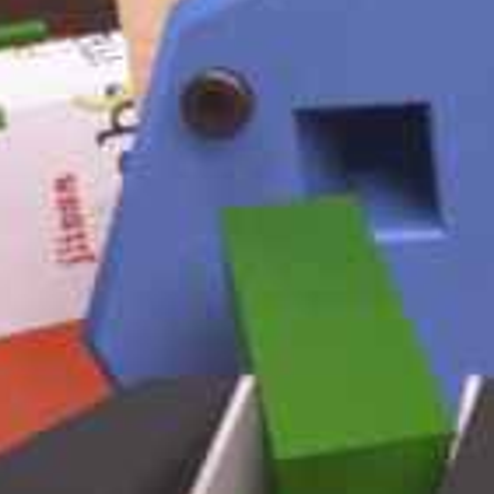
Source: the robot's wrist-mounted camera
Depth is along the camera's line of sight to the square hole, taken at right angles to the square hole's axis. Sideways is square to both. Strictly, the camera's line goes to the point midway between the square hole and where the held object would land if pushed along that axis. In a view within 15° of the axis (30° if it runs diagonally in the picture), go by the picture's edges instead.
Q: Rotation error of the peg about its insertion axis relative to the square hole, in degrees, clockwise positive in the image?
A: +3
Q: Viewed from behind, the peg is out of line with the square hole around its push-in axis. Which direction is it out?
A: Clockwise
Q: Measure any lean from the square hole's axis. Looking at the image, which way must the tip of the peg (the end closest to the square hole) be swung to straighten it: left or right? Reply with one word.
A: right
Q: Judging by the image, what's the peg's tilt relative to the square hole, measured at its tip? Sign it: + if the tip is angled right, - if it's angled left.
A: -17°
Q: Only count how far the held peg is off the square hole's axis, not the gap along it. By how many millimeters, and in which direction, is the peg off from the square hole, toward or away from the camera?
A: 4.2 mm away from the camera
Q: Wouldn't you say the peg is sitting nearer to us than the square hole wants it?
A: No
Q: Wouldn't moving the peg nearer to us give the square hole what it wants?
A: Yes
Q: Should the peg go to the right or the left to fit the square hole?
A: It should go to the right.
